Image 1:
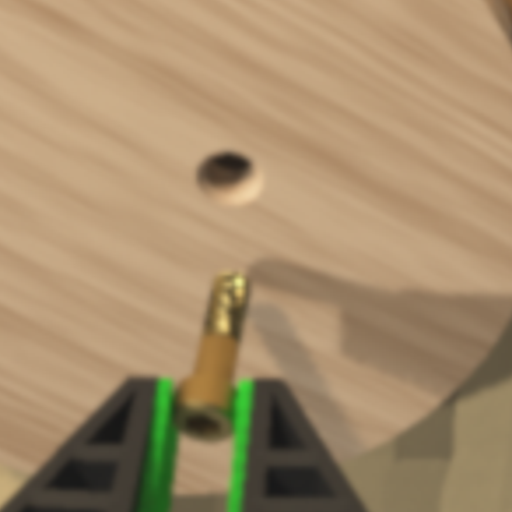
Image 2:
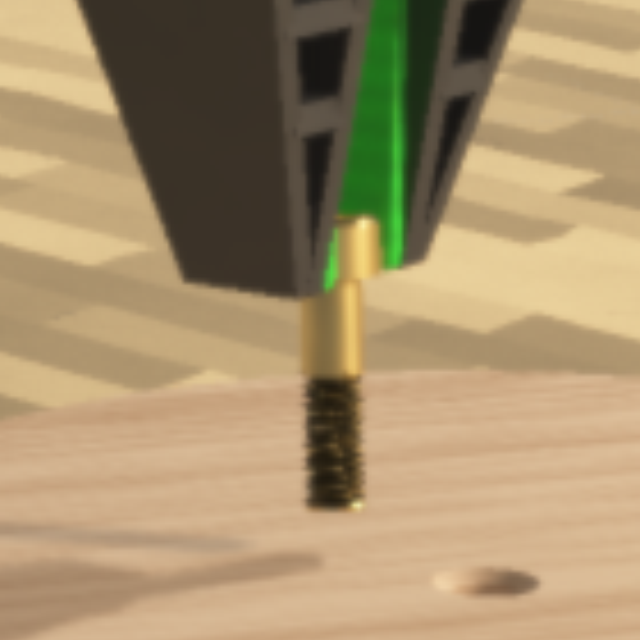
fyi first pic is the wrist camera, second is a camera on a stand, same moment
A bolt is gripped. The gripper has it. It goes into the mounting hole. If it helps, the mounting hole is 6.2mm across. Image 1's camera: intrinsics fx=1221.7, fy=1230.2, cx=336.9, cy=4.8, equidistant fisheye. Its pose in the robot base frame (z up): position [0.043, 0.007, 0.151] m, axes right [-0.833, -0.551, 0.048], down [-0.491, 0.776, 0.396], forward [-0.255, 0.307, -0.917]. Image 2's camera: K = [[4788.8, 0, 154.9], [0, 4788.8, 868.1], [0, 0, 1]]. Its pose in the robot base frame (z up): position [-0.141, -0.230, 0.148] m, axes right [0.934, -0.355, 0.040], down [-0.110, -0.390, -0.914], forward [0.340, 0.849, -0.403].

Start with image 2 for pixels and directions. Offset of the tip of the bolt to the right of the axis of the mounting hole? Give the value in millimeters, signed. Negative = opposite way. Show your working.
Tip at (335, 508), mounting hole at (486, 582)
Gap along the axis ≈ 3.5 mm
Pushed straight in, it lands at (334, 552)
Its miss has a component of 152.8 px left
Scale that way ≈ 13.21 px/mm
Offset = 152.8 / 13.21 = 11.6 mm
So: -11.6

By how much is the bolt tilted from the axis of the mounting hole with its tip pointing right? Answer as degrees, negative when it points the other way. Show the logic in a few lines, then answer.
Tip at (335, 508)
10 mm back along its center line: (332, 377)
If it were straight, that would be at (338, 380)
The difference has a component of 6.3 px left
At about 13.2 px/mm, that's 6.3 / 13.2 = 0.5 mm
Its tail end leans asin(0.5 / 10) = 3° that way, so its tip points right
So: 3

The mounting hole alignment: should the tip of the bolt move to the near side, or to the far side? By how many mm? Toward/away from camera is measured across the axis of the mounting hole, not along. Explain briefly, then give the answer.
Image 2: tip at (335, 508), mounting hole at (486, 582)
Image 1: tip at (232, 283), mounting hole at (229, 178)
Let g be the gap along the axis, d the offset away from image 2's camera, and s the offset to the right in image 2
s ≈ -11.6 mm
In image 2 it looks 5.3 mm out along the axis: 0.96 g + 0.27 d = 5.3
In image 1 it looks 2.0 mm across the axis (right is positive): -0.76 d - 0.65 s = 2.0
Solving: g = 3.5 mm, d = 7.3 mm
So: 7.3 mm to the near side

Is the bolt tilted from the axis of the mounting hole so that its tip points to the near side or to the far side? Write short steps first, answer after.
Tip at (335, 508)
10 mm back along its center line: (332, 377)
If it were straight, that would be at (338, 380)
The difference has a component of 4.2 px to the far side
At about 3.07 px/mm, that's 4.2 / 3.07 = 1.4 mm
Its tail end leans asin(1.4 / 10) = 8° that way, so its tip points to the near side
So: Near side
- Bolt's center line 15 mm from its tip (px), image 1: (213, 377)
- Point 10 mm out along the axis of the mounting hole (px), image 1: (223, 229)
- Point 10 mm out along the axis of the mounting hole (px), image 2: (490, 452)
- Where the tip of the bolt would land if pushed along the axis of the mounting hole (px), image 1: (234, 266)
